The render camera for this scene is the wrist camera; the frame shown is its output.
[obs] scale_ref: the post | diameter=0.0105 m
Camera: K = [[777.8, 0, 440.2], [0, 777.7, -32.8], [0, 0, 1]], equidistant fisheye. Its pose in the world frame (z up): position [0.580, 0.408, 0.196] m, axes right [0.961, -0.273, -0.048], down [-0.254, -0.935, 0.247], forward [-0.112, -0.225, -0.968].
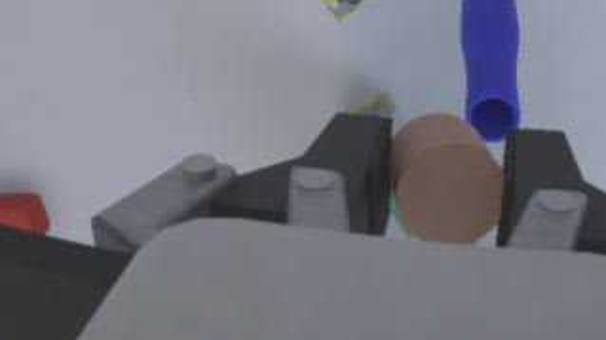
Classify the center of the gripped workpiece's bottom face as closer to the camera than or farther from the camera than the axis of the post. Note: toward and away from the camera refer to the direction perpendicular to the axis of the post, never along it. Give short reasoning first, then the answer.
Leading end at (436, 159), post at (492, 118)
Gap along the axis ≈ 24.2 mm
Pushed straight on, it lands at (443, 98)
Its miss has a component of 18.9 px closer to the camera
Scale that way ≈ 4.85 px/mm
Offset = 18.9 / 4.85 = 3.9 mm
Answer: Closer
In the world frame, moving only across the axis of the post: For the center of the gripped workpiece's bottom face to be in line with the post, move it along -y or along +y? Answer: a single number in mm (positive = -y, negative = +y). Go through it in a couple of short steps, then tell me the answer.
Move right ≈ 9.4 mm, along [0.96, -0.29, 0.00]
Move farther from the camera ≈ 3.9 mm, along [-0.29, -0.96, 0.00]
y: 9.4 × -0.29 + 3.9 × -0.96 = -6.5 mm
Answer: 6.5
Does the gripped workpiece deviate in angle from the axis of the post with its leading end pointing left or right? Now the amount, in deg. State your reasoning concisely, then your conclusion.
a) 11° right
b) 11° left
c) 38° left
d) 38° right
Leading end at (436, 159)
10 mm back along its center line: (445, 182)
If it were straight, that would be at (432, 192)
The difference has a component of 13.1 px right
At about 6.89 px/mm, that's 13.1 / 6.89 = 1.9 mm
Its back end leans asin(1.9 / 10) = 11° that way, so its leading end points left
Answer: b
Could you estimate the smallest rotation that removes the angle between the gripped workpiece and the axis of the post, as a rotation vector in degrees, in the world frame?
[6, -13, 0]
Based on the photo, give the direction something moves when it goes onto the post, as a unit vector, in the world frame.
[0.00, 0.00, -1.00]
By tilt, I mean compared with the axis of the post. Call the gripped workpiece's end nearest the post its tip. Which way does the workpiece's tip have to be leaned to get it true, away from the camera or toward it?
Toward
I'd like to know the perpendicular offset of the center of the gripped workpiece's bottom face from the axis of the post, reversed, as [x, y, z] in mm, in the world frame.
[7.9, -6.5, 0.0]
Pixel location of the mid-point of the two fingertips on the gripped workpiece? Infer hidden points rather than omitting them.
(446, 172)
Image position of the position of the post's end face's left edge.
(465, 117)
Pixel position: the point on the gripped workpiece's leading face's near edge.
(435, 112)
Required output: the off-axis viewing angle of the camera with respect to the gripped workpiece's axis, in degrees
21°
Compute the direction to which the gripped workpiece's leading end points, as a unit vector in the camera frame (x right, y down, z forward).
[-0.15, -0.09, 0.99]
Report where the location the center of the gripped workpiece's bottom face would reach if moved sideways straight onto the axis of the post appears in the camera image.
(495, 183)
